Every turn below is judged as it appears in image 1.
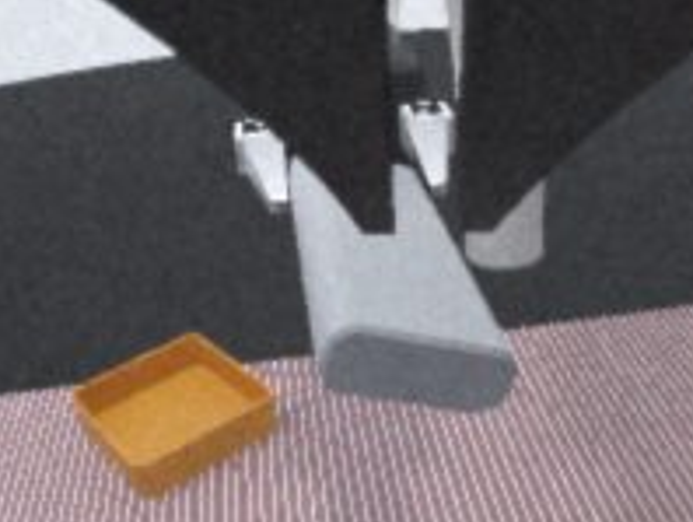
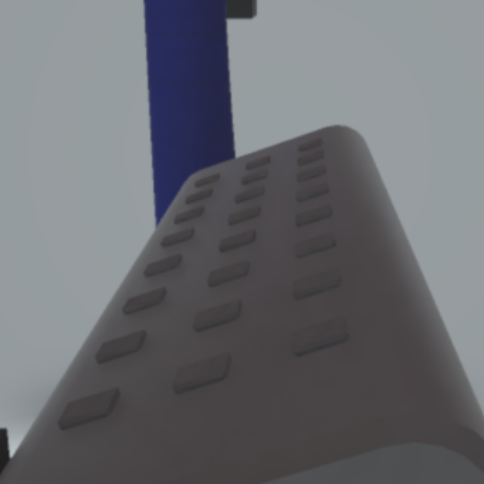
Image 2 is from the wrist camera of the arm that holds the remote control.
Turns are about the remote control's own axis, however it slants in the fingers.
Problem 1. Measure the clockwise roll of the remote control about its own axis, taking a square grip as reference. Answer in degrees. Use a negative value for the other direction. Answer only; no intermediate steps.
20
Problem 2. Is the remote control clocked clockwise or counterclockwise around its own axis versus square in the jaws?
clockwise
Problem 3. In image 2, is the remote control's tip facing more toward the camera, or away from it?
away
